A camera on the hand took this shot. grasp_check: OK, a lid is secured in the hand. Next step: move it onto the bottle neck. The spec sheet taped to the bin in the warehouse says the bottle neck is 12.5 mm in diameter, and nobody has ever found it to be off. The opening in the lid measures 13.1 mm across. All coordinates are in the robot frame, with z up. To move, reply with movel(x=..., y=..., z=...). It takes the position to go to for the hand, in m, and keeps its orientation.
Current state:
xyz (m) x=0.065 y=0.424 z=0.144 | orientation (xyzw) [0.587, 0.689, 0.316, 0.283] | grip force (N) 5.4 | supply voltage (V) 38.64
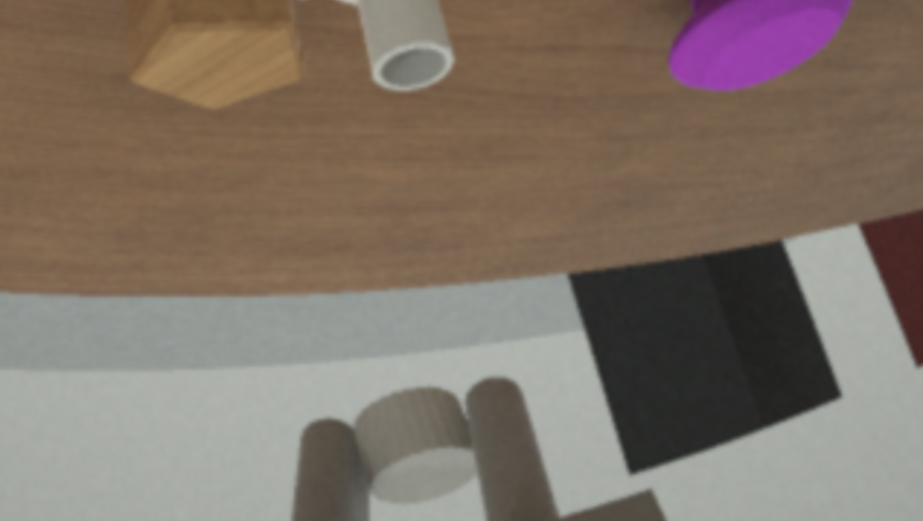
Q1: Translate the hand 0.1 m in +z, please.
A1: movel(x=0.065, y=0.424, z=0.244)
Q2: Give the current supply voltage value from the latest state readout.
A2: 38.64 V
